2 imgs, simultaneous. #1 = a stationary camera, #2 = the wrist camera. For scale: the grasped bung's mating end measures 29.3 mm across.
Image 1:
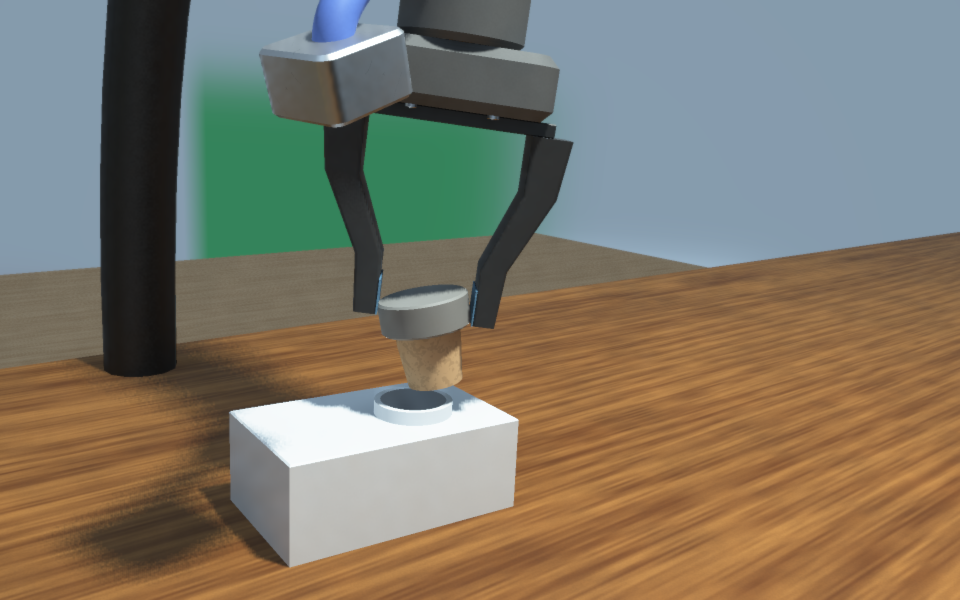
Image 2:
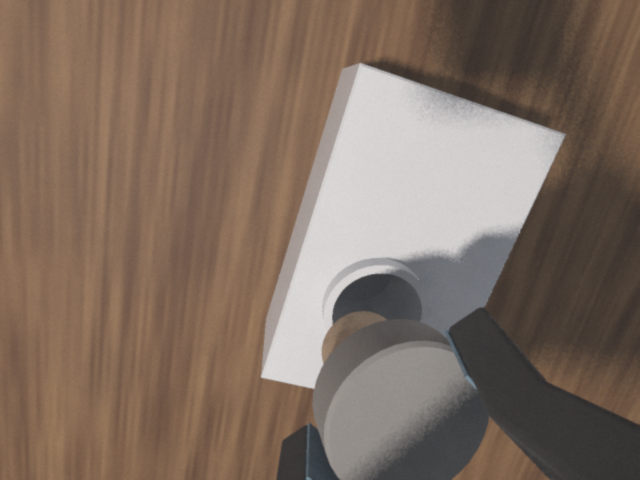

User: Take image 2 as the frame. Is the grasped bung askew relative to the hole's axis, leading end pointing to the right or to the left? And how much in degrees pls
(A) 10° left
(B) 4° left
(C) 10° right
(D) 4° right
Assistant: A
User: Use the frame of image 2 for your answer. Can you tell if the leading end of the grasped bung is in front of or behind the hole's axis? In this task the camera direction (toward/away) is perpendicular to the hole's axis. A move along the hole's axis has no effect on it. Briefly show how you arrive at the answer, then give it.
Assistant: Image 2: leading end at [359, 348], hole at [377, 315]
Image 1: leading end at [435, 381], hole at [413, 399]
Let g be the gap along the axis, d the offset away from image 2's camera, and s the offset to the right in image 2
s ≈ -8.9 mm
In image 2 it looks 7.6 mm out along the axis: 0.52 g + 0.85 d + 0.05 s = 7.6
In image 1 it looks 8.3 mm out along the axis: 0.94 g + 0.3 d + 0.13 s = 8.3
Solving: g = 8.7 mm, d = 4.1 mm
Answer: Behind
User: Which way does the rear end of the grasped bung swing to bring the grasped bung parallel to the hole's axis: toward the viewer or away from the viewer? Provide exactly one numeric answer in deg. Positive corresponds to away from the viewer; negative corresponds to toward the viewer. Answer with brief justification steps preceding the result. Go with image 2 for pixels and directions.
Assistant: Leading end at [359, 348]
30 mm back along its center line: [394, 400]
If it were straight, that would be at [378, 414]
The difference has a component of 7.0 px toward the viewer
At about 3.19 px/mm, that's 7.0 / 3.19 = 2.2 mm
Its rear end leans asin(2.2 / 30) = 4° that way, so its leading end points away from the viewer
Answer: 4
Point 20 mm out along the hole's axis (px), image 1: [414, 357]
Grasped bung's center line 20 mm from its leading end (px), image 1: [428, 339]
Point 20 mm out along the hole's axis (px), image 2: [390, 348]
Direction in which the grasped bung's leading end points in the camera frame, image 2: [-0.21, -0.20, 0.96]
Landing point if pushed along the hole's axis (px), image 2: [355, 333]
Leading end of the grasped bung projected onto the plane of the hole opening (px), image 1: [434, 399]
